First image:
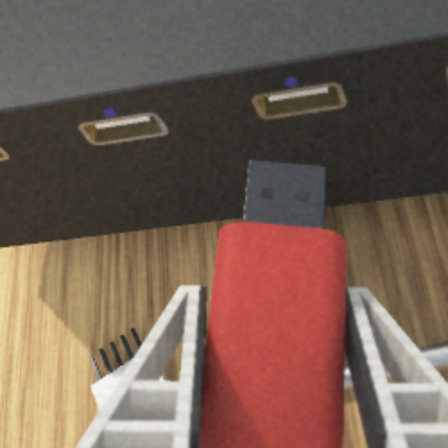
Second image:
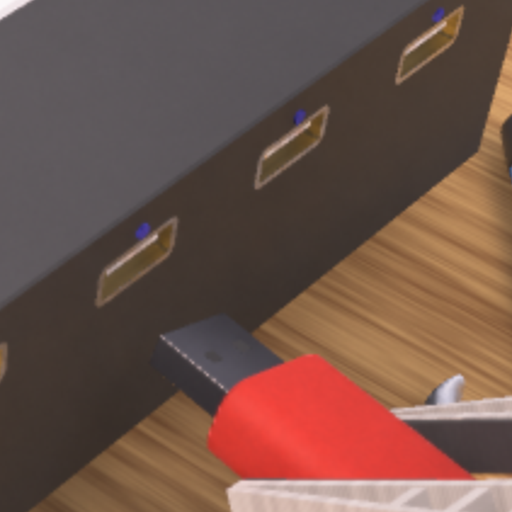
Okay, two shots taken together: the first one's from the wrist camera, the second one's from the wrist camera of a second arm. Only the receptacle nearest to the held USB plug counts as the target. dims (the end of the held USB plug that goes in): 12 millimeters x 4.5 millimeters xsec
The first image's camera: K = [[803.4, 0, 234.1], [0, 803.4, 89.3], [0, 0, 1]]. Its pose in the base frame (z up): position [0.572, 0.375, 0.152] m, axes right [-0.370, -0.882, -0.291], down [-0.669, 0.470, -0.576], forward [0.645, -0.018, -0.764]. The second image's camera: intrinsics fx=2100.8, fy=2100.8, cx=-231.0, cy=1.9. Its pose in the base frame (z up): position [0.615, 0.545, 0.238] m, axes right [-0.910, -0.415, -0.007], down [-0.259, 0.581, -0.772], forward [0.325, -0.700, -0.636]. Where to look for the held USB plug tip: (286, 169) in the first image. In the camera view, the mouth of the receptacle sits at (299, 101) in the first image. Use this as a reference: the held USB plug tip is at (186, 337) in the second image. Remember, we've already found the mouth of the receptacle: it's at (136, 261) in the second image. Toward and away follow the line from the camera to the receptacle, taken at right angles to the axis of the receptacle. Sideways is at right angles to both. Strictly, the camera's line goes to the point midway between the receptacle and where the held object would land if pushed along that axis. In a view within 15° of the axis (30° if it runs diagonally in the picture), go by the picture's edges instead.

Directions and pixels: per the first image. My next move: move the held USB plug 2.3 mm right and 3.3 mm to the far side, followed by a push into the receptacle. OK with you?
Not yet. That move goes the wrong way. Tilt the held USB plug's rear end 4 degrees right, pivoting on its tip. Twist it 18 degrees counterclockwise, as seen from its rear end. Move the held USB plug 2.3 mm right and 3.3 mm to the near side. Then push it straight in.
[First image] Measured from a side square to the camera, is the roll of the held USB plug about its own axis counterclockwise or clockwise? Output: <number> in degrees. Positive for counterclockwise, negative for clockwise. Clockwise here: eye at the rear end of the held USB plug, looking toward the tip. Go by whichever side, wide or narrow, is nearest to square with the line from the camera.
-2
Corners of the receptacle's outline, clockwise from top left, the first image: (256, 98), (335, 85), (341, 104), (265, 116)
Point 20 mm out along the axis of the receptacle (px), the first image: (303, 213)
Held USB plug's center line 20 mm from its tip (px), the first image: (278, 292)
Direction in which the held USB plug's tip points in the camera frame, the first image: [0.10, -0.81, 0.58]
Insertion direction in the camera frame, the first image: [0.02, -0.80, 0.60]
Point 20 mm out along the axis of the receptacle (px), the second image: (267, 354)
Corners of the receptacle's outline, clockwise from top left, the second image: (104, 272), (173, 221), (168, 251), (100, 302)
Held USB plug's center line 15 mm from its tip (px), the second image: (280, 415)
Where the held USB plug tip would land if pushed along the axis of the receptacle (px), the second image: (118, 288)
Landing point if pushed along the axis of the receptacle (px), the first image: (285, 113)
